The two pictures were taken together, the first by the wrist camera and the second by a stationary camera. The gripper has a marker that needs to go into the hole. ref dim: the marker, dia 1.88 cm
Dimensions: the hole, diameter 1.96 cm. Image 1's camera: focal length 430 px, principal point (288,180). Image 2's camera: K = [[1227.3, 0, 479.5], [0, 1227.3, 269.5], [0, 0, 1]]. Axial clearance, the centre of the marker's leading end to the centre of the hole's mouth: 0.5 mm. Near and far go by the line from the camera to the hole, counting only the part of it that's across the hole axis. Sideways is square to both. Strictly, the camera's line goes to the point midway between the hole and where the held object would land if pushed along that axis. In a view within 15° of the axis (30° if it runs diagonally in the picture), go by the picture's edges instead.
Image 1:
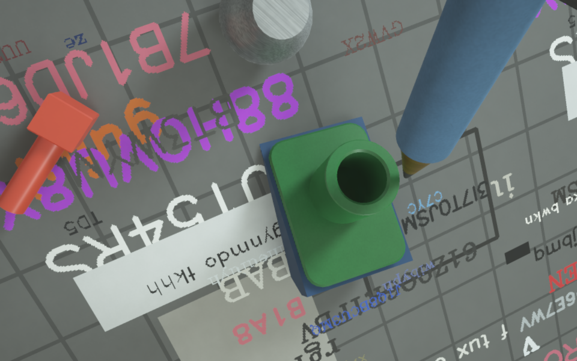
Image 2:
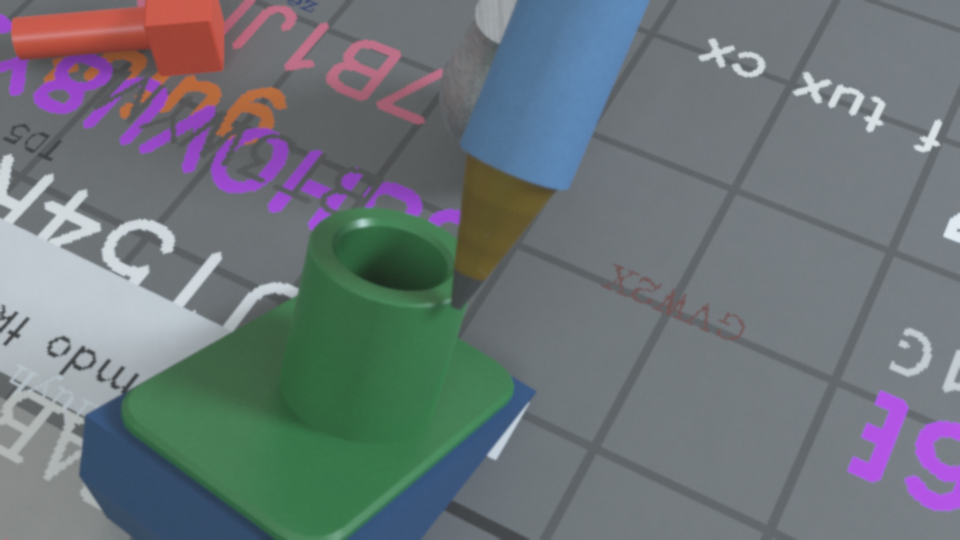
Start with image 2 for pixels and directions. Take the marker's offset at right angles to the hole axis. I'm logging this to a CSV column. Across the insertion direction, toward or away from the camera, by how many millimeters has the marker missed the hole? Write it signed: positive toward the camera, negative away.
11.4
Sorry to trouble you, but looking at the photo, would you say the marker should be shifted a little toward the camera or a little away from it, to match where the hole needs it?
away
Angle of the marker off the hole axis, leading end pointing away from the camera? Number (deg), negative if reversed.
-18
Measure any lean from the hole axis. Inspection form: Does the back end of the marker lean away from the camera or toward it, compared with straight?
The back end leans 18° away from the camera.
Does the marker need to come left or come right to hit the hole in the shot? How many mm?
Left, 12.4 mm
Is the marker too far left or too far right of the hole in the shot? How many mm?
Right, 12.4 mm
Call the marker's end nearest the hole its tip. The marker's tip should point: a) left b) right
b
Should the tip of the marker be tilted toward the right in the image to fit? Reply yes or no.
yes
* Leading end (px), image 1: (405,176)
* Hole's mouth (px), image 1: (362,176)
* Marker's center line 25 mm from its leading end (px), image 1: (424,139)
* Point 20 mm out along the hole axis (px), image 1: (381,164)
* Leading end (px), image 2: (455,307)
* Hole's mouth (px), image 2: (393,253)
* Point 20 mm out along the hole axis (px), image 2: (419,153)
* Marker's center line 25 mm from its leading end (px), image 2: (513,167)
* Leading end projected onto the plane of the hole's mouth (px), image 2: (455,309)
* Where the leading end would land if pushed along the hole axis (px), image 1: (405,176)
